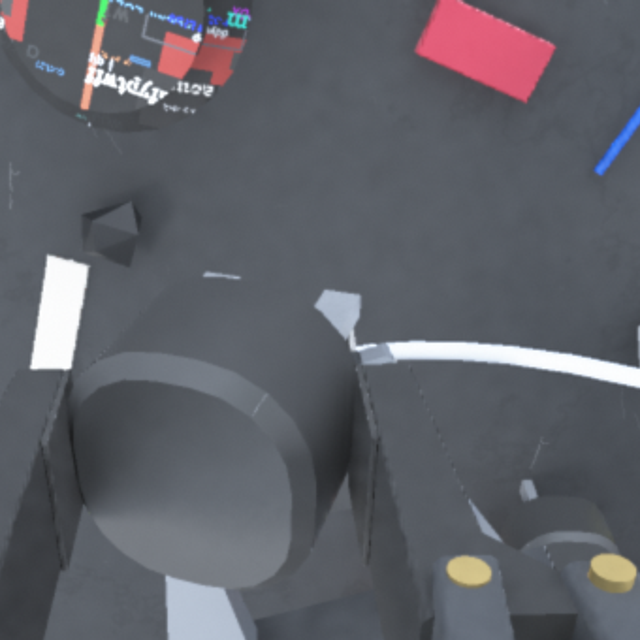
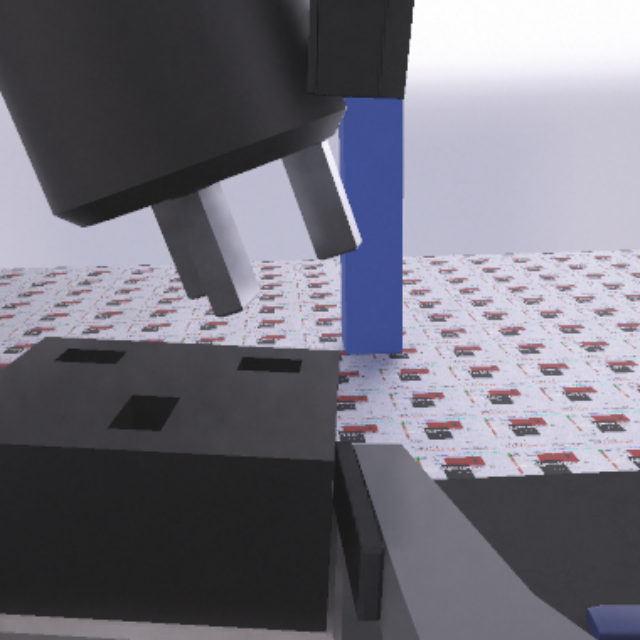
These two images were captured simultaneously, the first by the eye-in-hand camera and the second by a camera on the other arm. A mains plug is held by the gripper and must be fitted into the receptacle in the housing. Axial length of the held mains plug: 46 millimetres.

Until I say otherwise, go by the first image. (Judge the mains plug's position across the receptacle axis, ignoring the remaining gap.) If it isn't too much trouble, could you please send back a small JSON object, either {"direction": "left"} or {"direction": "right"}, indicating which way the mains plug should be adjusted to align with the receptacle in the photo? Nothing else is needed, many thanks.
{"direction": "left"}
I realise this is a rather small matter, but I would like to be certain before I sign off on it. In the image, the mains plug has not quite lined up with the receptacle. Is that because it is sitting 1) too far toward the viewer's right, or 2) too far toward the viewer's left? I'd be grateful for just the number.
1
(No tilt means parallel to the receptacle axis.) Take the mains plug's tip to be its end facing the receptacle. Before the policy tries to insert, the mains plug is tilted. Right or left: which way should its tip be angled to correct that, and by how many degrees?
Left, 21 degrees
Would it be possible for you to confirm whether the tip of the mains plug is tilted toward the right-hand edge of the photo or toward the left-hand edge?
It is tilted toward the right-hand edge.
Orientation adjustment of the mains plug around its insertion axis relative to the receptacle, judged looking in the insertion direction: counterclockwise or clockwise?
counterclockwise
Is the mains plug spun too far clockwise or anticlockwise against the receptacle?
clockwise
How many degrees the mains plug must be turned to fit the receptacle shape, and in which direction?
11° counterclockwise
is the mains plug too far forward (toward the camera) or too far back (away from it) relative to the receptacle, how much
too far forward, 28.0 mm
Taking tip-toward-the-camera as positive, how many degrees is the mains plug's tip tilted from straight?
3 degrees
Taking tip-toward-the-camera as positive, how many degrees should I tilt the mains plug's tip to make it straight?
-3 degrees
